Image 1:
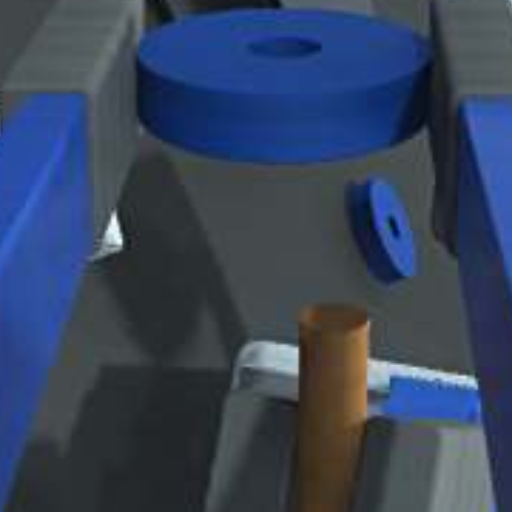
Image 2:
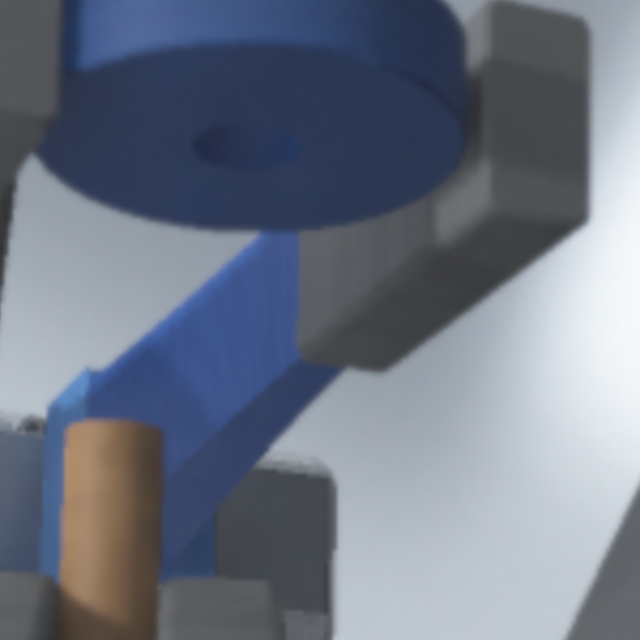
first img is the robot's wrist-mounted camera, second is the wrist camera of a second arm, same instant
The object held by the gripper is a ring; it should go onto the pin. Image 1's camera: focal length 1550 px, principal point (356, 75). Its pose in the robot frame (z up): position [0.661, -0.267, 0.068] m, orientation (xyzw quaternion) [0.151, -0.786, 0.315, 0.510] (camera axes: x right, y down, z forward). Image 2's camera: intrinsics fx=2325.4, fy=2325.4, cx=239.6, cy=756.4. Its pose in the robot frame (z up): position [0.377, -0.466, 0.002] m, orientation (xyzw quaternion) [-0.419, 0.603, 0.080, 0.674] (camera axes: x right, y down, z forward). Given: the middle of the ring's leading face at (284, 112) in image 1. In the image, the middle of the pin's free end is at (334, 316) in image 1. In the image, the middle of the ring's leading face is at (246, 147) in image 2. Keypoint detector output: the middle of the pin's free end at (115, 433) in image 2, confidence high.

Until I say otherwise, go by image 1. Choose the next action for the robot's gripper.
Move the ring 6.1 mm right and 10.8 mm to the near side. Then push it straight on.
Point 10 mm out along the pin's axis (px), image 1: (336, 233)
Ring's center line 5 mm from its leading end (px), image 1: (284, 70)
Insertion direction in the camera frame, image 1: [-0.03, 0.96, 0.28]
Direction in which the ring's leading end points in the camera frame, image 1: [-0.01, 0.95, 0.31]
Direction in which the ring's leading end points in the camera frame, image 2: [-0.03, 0.98, -0.18]
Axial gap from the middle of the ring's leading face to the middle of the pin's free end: 20.4 mm
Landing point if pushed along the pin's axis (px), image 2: (239, 407)
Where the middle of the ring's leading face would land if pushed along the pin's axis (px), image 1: (282, 277)

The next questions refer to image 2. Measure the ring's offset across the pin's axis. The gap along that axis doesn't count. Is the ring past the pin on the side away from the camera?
No

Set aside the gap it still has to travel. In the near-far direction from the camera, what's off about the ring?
It's too near the camera.
